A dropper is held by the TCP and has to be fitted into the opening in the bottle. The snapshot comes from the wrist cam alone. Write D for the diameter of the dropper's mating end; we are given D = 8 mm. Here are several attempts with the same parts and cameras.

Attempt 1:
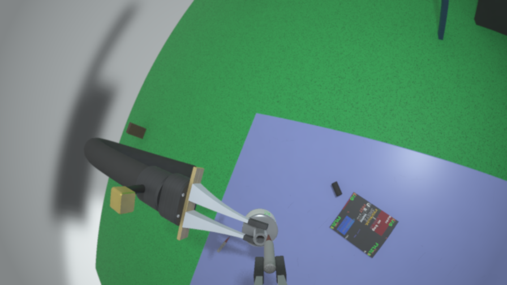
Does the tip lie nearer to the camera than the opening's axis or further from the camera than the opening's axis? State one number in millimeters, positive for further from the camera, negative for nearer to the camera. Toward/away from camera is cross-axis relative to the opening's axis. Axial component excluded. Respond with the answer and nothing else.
-14

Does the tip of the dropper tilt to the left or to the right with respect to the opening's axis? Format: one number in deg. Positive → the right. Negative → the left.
+2

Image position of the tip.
(268, 235)

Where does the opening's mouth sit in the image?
(260, 239)

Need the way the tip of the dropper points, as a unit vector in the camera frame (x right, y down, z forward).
[0.06, 0.09, 0.99]

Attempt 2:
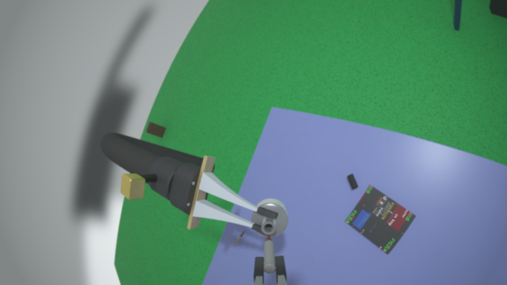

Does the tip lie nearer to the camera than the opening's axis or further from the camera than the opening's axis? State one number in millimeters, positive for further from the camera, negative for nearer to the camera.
+1

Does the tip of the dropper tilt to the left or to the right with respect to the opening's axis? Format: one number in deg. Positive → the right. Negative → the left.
-4

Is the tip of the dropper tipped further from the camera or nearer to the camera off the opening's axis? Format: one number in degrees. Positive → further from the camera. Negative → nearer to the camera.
+1

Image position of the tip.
(268, 235)

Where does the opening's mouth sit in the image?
(268, 228)

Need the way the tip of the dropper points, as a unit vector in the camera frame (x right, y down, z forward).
[0.06, 0.09, 0.99]

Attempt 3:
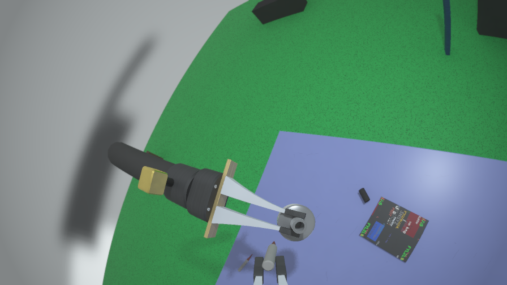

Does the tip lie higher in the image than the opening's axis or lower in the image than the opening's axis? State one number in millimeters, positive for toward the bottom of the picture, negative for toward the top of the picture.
+16

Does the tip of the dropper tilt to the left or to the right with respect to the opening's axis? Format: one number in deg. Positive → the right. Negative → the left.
+4

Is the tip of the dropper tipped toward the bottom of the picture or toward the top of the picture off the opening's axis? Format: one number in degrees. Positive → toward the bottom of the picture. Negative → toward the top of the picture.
-2

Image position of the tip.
(274, 241)

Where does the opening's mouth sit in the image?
(299, 226)

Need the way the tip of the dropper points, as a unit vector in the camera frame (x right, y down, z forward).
[0.16, 0.23, 0.96]

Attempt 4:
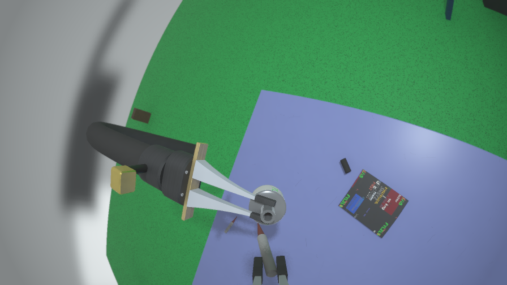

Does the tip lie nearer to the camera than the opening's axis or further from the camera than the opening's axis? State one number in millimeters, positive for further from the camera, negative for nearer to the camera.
0

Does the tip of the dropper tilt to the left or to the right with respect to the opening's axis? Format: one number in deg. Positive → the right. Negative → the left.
-10

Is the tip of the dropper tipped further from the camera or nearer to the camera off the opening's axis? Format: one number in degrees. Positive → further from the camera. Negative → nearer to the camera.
-10

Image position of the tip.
(258, 223)

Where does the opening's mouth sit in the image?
(267, 216)

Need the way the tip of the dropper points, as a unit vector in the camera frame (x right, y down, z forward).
[-0.13, -0.18, 0.98]

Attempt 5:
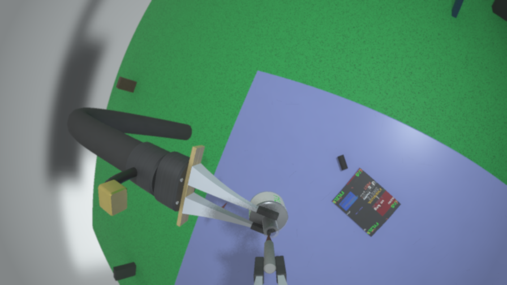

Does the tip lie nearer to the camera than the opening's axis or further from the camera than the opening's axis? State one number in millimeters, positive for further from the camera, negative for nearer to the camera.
-1

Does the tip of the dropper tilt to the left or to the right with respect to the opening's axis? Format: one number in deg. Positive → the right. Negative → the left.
+2

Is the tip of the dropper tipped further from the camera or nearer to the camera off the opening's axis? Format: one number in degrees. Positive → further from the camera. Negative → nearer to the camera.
+15

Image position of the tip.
(268, 235)

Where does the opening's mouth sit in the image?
(271, 232)

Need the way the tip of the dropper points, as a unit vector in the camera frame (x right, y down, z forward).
[0.06, 0.09, 0.99]

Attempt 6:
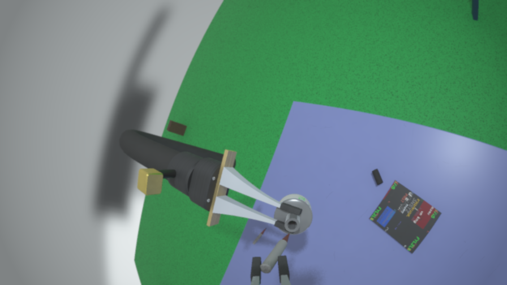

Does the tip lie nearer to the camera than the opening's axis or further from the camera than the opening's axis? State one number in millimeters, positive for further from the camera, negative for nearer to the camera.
+7

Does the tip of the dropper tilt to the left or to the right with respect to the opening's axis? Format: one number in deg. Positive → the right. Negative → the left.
+10

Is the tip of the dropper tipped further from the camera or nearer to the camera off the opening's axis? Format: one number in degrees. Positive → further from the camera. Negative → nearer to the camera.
-2

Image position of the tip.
(288, 234)

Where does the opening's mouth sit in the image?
(292, 225)

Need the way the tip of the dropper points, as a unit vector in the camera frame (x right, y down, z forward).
[0.40, 0.05, 0.92]
